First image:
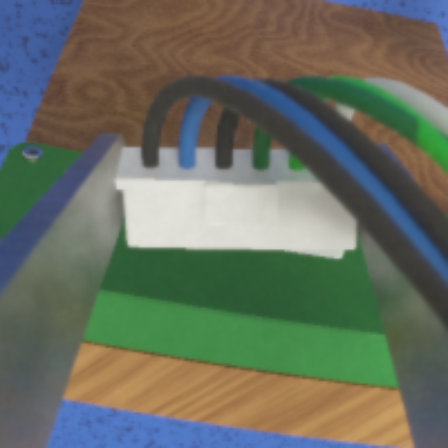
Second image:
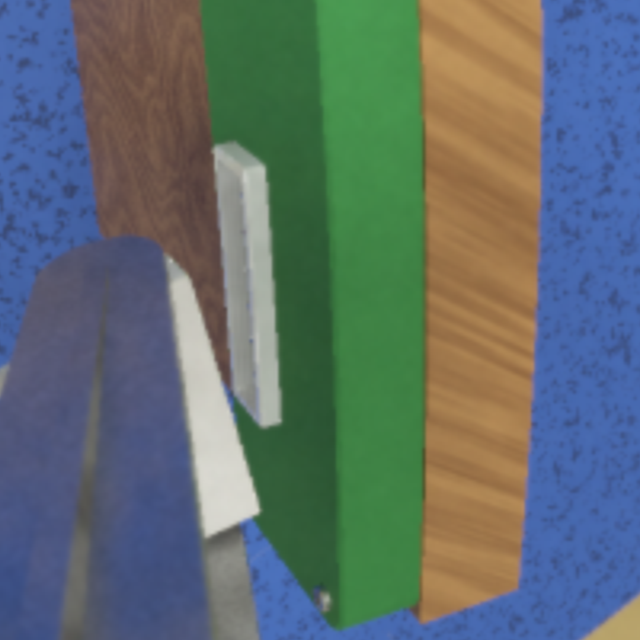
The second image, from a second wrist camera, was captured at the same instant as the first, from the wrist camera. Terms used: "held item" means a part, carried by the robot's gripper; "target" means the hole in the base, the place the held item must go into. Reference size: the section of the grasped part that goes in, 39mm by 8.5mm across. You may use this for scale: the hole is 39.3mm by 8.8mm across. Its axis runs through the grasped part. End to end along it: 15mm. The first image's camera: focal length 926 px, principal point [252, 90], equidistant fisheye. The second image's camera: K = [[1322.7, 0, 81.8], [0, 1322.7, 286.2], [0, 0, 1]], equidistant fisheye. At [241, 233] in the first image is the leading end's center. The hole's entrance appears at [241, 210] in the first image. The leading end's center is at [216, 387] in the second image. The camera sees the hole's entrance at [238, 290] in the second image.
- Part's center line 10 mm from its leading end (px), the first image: [242, 188]
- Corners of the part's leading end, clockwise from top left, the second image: [165, 251], [189, 275], [262, 514], [238, 483]
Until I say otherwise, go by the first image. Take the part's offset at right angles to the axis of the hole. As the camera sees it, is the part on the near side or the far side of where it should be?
the near side
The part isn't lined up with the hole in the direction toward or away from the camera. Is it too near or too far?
Too near
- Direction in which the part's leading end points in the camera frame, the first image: [-0.01, 0.85, 0.53]
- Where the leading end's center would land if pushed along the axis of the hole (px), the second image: [300, 365]
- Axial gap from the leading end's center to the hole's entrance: 12.4 mm
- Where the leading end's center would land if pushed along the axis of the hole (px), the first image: [228, 284]
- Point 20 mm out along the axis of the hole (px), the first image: [261, 129]
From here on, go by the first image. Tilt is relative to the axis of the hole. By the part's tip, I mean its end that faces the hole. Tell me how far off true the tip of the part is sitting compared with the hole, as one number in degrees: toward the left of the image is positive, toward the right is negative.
-11°
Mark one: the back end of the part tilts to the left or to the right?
left
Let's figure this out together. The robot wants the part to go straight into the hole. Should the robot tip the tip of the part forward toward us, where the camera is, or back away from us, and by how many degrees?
Forward toward us, 2 degrees.
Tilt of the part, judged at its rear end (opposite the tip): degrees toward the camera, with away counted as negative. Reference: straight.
2°
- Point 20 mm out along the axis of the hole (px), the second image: [110, 321]
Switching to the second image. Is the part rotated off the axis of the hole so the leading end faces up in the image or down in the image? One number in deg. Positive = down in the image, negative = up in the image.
-10
